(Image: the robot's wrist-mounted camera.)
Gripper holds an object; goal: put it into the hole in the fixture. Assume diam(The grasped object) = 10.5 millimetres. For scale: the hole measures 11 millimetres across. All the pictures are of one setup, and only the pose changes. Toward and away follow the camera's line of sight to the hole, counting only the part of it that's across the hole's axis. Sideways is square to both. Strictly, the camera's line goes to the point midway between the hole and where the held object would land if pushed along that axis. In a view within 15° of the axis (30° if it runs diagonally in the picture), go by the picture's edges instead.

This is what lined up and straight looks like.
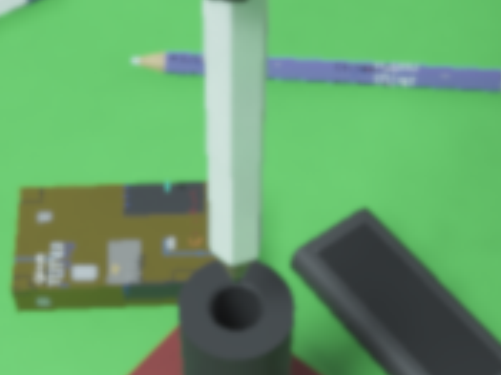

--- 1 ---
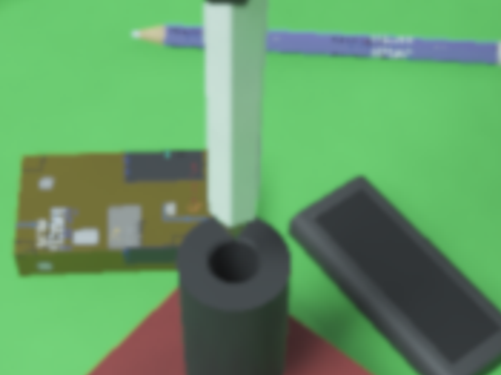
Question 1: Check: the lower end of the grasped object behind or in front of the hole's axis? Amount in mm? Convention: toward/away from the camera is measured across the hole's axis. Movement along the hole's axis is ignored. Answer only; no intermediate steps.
0.0 mm
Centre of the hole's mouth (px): (234, 260)
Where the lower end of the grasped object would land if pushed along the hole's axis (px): (234, 260)
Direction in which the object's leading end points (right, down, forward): [-0.02, 0.52, 0.85]

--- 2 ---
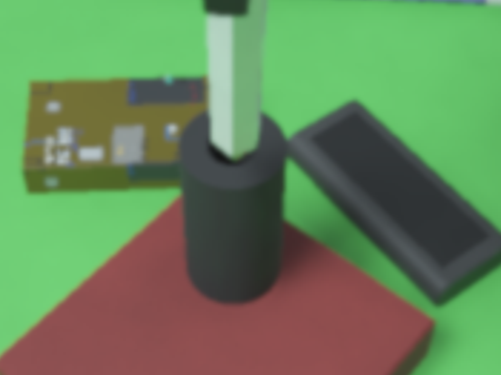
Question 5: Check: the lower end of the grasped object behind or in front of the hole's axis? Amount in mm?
9.7 mm in front
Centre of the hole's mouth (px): (233, 145)
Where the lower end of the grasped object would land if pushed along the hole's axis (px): (235, 178)
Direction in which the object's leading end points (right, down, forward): [-0.02, 0.35, 0.94]

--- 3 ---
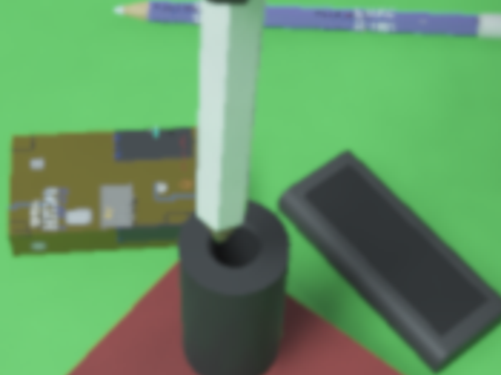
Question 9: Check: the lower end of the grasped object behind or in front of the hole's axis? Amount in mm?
6.3 mm in front
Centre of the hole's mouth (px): (234, 244)
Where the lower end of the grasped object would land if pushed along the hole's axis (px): (219, 268)
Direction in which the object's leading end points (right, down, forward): [-0.05, 0.53, 0.84]

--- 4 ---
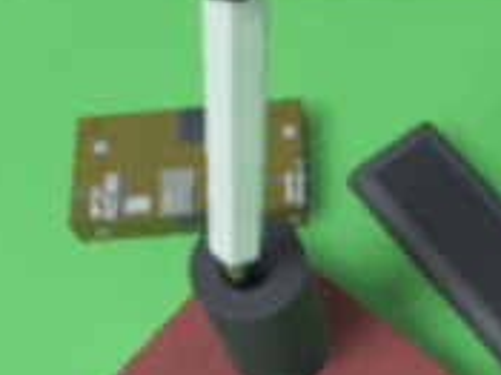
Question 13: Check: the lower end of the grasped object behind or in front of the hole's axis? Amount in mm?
3.2 mm in front
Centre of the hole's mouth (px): (246, 264)
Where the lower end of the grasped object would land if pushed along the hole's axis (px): (237, 283)
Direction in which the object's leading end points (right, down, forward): [-0.01, 0.61, 0.79]

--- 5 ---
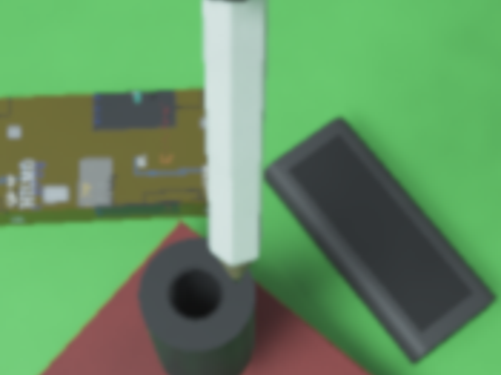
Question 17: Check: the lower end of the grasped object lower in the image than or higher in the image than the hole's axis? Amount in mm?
0.6 mm lower
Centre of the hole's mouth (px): (196, 293)
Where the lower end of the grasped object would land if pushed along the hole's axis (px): (237, 295)
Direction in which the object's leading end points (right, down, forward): [-0.01, 0.61, 0.79]

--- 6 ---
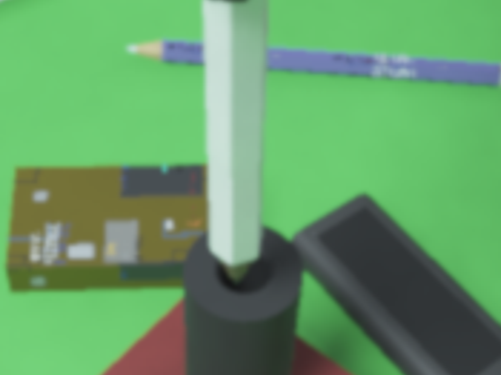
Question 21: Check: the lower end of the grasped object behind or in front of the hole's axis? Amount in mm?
3.9 mm in front
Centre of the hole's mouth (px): (243, 269)
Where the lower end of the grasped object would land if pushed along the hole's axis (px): (236, 284)
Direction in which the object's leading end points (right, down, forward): [-0.01, 0.61, 0.79]

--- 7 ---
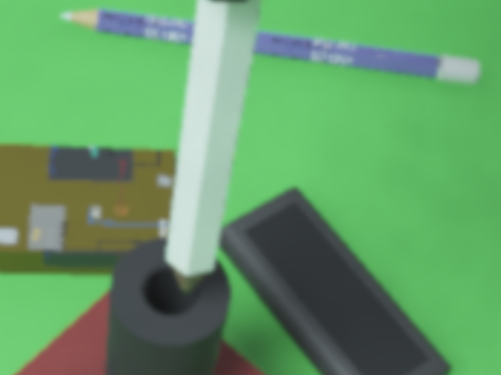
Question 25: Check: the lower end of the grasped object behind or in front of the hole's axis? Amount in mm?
1.9 mm in front
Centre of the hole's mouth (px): (171, 289)
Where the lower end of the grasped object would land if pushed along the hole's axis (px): (184, 299)
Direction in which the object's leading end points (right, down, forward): [-0.13, 0.63, 0.77]
